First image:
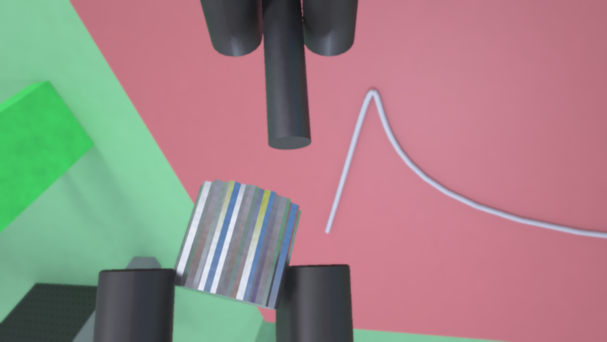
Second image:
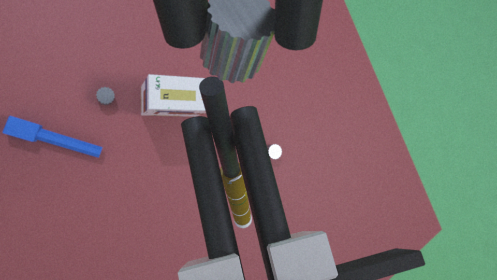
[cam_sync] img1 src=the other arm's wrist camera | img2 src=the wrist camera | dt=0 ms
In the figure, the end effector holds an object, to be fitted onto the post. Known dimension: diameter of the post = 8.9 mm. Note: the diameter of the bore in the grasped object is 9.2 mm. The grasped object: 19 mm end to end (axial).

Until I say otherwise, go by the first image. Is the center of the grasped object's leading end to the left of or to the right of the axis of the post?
left
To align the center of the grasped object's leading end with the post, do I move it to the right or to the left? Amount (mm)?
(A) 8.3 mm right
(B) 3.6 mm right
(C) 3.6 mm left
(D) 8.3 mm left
A
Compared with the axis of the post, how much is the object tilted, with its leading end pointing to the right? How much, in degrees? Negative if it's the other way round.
16
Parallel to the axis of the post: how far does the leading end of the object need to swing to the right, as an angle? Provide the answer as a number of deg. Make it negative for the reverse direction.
-16
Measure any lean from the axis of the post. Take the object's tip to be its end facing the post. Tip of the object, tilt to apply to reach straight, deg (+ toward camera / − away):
6°
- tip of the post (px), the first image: [289, 143]
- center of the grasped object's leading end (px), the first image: [251, 199]
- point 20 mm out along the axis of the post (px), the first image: [295, 241]
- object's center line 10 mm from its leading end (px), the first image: [237, 249]
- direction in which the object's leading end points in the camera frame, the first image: [0.21, -0.91, 0.35]
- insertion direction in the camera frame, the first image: [-0.06, -0.97, 0.24]
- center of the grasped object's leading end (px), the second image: [230, 57]
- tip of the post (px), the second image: [211, 85]
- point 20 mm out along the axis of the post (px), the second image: [201, 43]
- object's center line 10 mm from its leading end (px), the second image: [237, 36]
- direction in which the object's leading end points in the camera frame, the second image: [-0.24, 0.45, 0.86]
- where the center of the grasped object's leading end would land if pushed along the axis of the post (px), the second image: [234, 80]
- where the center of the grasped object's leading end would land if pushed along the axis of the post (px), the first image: [249, 146]
